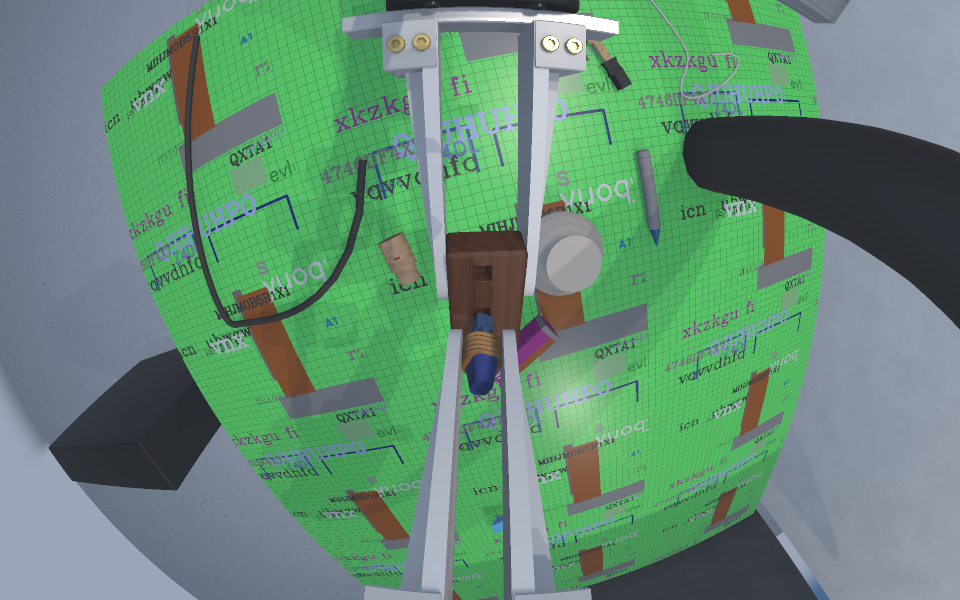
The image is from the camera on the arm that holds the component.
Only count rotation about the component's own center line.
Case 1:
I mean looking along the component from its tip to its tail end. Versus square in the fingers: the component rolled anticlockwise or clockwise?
Anticlockwise
